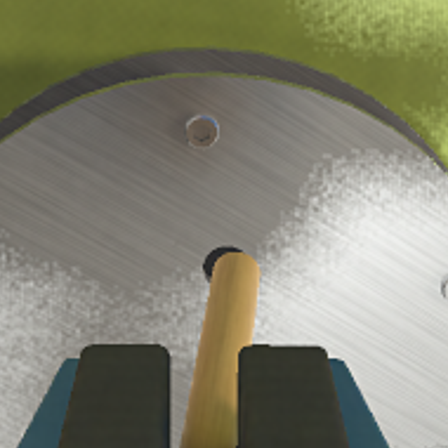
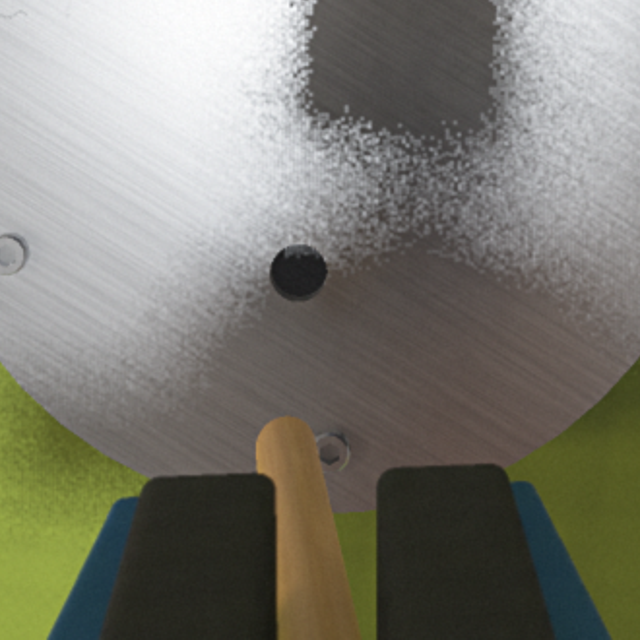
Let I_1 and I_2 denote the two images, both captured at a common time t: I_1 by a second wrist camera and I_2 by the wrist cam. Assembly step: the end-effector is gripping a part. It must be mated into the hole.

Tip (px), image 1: [236, 272]
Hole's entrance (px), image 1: [226, 268]
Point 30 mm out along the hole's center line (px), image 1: [240, 367]
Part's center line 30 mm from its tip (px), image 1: [215, 408]
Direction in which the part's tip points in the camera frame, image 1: [0.12, -0.59, 0.80]
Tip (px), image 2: [285, 447]
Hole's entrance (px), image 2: [298, 273]
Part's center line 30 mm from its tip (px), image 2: [310, 602]
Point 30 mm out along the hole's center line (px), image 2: [278, 363]
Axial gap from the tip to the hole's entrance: 24 mm
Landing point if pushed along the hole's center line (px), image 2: [300, 358]
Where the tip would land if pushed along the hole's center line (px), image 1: [225, 202]
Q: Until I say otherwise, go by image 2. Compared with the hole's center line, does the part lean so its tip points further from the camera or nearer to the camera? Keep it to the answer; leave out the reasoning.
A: Further
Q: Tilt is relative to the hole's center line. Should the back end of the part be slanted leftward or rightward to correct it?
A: It should be slanted leftward.
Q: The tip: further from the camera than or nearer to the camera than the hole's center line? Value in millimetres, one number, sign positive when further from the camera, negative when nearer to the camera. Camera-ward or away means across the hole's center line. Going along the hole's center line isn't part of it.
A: 10
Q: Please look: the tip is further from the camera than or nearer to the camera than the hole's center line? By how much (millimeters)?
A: Further, 10 mm
